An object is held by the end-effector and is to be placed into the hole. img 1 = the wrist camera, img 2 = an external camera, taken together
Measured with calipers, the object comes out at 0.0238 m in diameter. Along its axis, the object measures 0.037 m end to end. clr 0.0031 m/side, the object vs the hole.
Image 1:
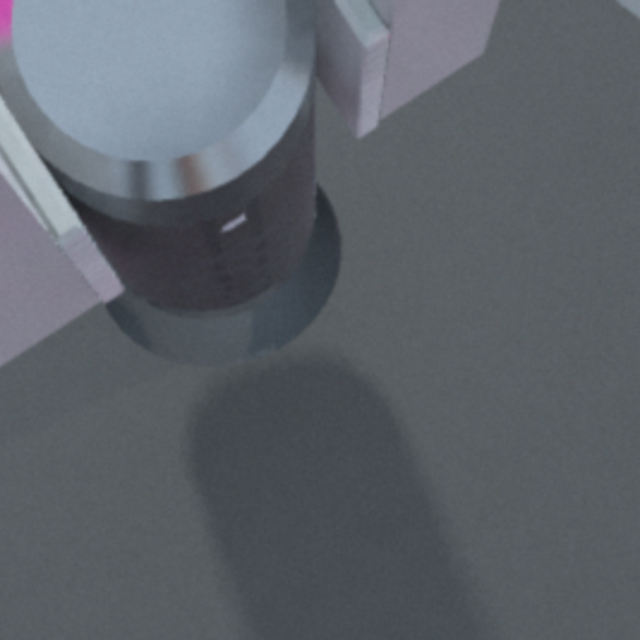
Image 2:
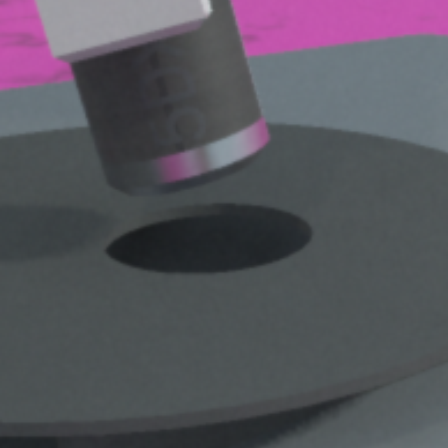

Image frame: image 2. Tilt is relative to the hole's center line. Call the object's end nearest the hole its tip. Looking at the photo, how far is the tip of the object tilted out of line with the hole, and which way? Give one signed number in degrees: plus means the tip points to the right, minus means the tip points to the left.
12°
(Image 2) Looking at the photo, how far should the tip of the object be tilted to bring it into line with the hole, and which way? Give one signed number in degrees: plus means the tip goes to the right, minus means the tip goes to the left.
-12°
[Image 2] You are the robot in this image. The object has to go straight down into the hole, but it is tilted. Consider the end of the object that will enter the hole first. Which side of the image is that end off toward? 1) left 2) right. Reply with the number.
2
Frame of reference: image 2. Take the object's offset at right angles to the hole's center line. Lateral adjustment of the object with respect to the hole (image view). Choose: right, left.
Right
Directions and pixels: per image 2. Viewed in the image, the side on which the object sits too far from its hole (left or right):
Left
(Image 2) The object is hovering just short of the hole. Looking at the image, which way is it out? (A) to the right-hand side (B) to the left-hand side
B
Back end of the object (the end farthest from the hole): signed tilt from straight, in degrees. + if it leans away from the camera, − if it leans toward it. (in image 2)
5°
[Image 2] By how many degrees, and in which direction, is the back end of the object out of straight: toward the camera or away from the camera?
5°, away from the camera
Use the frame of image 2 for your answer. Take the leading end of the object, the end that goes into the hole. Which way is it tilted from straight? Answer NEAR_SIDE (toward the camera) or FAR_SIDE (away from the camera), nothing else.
NEAR_SIDE
